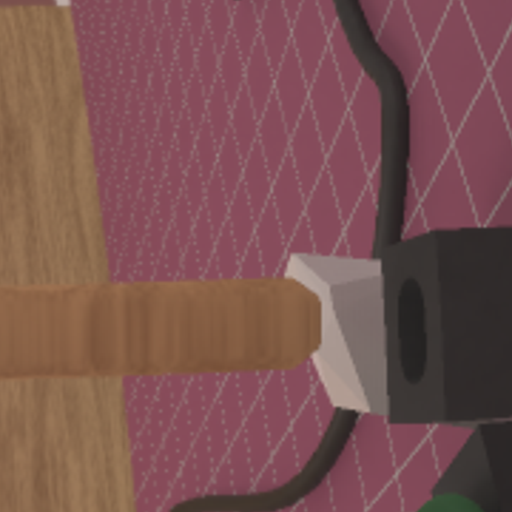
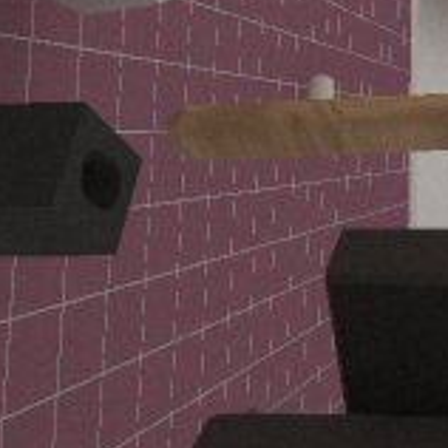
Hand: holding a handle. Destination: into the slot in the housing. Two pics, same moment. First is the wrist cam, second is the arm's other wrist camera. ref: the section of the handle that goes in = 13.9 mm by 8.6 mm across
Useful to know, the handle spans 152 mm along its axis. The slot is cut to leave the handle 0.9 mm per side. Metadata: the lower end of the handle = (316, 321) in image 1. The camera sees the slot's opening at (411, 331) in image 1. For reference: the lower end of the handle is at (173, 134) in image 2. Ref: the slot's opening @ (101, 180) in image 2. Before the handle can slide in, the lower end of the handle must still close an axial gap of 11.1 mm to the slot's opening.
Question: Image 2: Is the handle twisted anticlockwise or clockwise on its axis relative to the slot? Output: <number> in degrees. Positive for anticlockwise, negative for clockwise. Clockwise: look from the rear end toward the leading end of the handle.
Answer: -7

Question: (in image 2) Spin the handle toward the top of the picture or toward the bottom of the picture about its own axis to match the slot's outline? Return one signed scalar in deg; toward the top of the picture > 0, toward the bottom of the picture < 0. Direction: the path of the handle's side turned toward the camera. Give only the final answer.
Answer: -7

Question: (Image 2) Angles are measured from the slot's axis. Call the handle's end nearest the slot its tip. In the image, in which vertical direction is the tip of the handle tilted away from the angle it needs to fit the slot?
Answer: Down

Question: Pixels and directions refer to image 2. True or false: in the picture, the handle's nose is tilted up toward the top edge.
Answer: False

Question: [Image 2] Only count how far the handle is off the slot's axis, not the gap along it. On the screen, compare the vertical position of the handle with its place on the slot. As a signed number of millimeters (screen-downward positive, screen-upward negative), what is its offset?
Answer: -9.1 mm

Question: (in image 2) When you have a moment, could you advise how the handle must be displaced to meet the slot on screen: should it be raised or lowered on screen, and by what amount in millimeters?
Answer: Lowered, 9.1 mm

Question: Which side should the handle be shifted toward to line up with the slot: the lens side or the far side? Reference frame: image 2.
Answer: the lens side

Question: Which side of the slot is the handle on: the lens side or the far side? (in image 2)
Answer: the far side

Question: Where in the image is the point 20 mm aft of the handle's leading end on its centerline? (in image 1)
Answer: (190, 327)

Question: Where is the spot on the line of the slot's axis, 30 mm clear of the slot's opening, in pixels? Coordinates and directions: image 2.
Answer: (247, 178)

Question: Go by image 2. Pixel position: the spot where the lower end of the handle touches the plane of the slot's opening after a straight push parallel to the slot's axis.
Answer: (122, 135)

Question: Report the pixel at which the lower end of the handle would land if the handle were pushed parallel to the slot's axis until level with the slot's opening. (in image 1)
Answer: (382, 318)
